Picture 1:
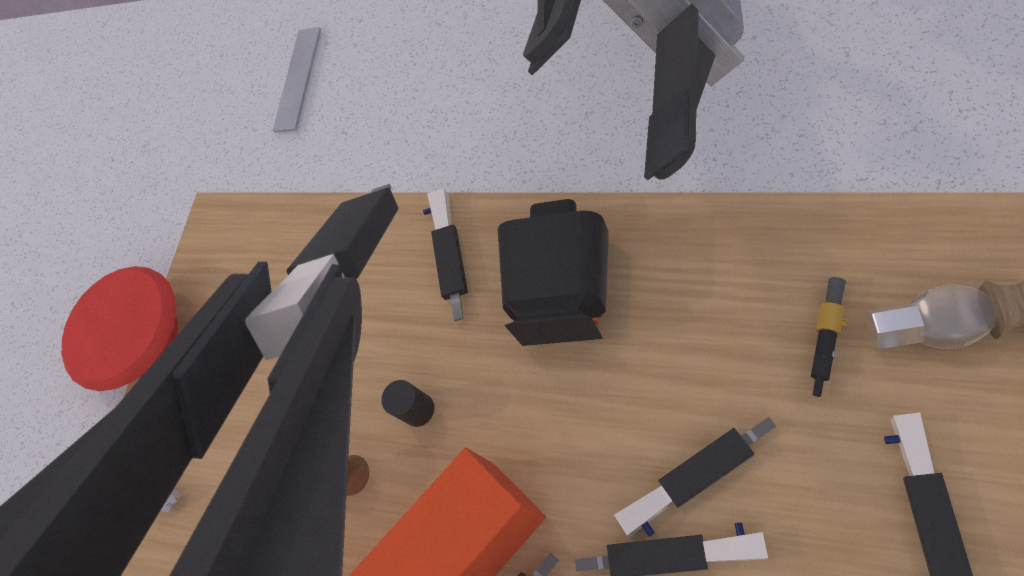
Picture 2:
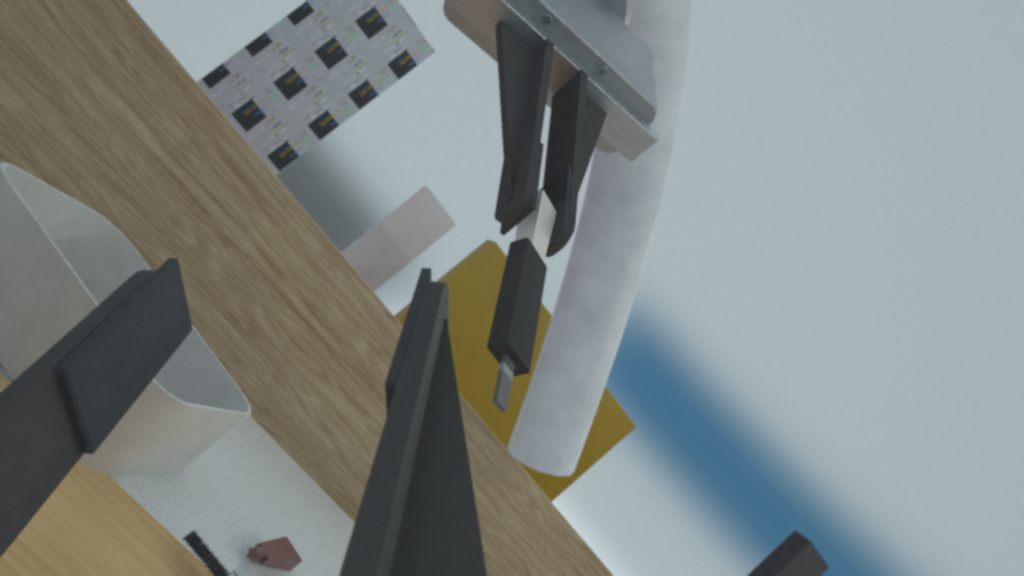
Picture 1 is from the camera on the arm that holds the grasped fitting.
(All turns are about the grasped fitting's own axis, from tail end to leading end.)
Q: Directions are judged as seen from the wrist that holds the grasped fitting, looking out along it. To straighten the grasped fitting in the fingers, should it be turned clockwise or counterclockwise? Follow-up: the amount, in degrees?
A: 21° clockwise
